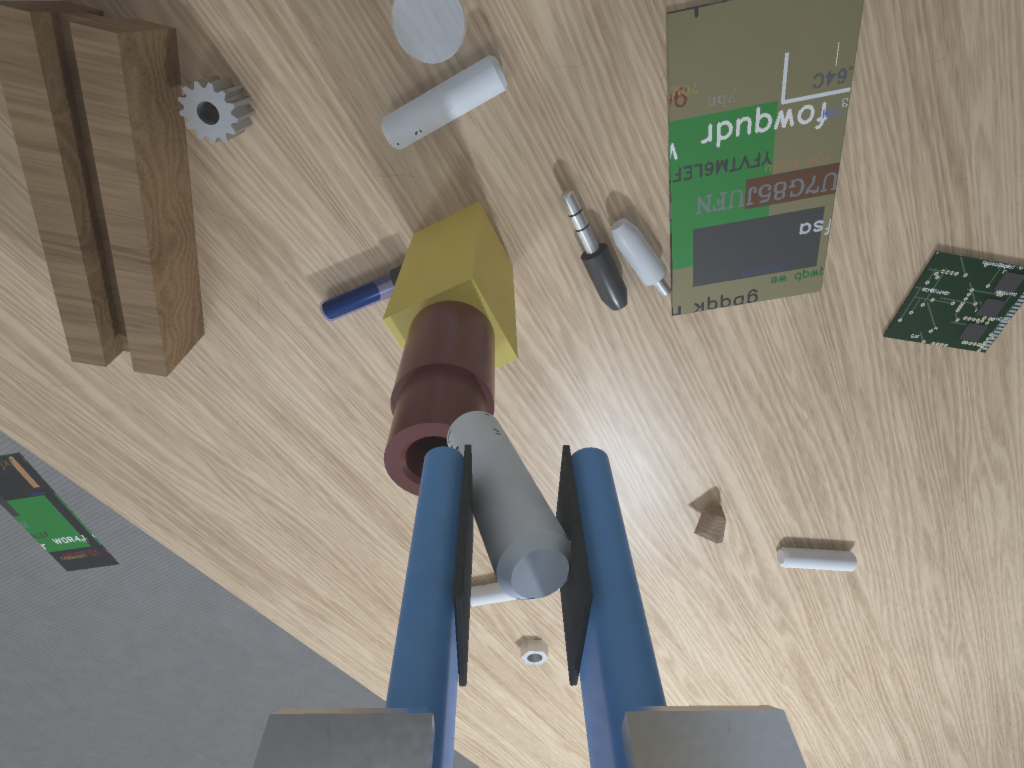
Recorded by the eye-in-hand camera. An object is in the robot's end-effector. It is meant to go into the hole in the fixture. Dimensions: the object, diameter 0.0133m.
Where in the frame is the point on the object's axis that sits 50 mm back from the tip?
x=537, y=567

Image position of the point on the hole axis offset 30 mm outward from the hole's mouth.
x=421, y=560

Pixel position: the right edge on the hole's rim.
x=465, y=465

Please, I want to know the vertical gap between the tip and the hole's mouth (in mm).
2 mm

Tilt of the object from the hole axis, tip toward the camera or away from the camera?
Away

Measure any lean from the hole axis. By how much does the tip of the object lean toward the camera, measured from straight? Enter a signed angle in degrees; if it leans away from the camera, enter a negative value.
-15°

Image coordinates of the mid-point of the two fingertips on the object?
x=515, y=490

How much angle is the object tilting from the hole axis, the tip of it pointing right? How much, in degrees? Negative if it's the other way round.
-12

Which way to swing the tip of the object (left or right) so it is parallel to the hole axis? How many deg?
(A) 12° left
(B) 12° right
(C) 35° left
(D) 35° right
B

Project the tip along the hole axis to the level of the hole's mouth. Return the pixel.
x=473, y=428

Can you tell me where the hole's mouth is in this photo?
x=435, y=462

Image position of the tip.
x=473, y=433

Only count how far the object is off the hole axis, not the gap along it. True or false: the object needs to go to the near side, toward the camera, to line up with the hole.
False
